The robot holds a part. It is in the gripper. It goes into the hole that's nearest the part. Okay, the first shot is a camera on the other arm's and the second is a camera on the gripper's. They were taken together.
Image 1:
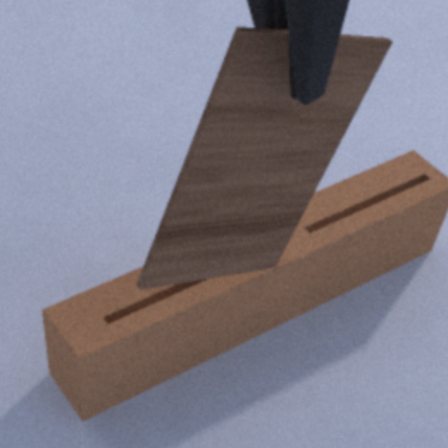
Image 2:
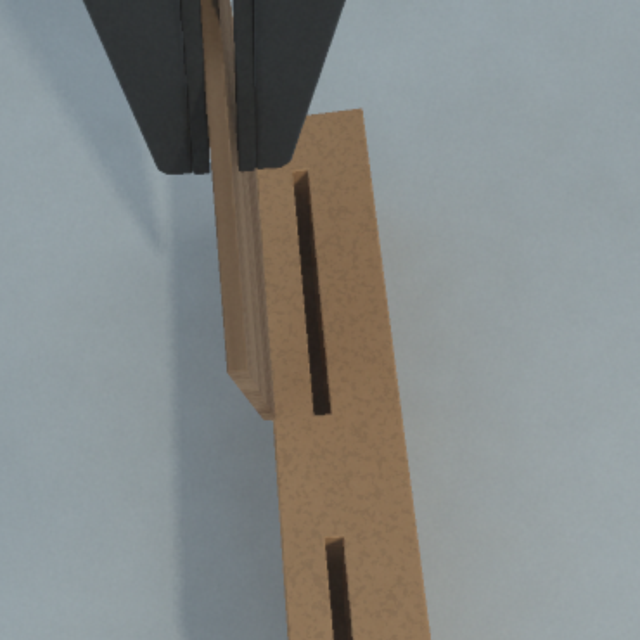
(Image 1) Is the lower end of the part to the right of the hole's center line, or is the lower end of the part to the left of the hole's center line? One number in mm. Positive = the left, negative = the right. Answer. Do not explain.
-9.4
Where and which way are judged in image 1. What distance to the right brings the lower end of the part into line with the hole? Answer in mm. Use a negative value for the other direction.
-9.4
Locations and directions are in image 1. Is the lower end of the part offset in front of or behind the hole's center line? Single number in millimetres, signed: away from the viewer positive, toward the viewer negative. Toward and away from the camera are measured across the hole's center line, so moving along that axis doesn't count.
-5.9
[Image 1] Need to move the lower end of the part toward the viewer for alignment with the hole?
no
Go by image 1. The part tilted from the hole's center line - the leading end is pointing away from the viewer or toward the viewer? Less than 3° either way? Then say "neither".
toward
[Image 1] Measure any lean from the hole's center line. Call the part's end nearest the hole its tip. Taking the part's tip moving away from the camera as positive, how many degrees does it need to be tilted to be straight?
12°
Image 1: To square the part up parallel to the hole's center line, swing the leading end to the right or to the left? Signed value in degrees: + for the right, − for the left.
15
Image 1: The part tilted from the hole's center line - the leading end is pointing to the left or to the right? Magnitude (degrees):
left, 15°
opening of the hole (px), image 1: [180, 286]
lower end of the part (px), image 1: [209, 276]
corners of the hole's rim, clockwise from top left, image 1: [102, 317], [248, 252], [254, 258], [107, 323]
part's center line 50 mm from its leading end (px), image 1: [270, 143]
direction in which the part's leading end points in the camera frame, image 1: [-0.30, 0.71, 0.64]
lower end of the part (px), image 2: [258, 273]
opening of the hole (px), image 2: [310, 285]
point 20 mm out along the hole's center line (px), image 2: [307, 231]
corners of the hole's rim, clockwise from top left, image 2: [292, 171], [307, 169], [331, 413], [313, 415]
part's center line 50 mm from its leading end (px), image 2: [239, 201]
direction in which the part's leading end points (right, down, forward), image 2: [0.16, 0.07, 0.98]
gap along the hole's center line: 12.6 mm
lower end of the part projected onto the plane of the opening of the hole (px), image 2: [262, 305]
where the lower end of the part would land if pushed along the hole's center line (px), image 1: [206, 301]
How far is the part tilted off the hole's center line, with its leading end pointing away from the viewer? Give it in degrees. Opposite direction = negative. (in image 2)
19
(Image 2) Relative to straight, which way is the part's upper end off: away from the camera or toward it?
Its upper end is off toward the camera.
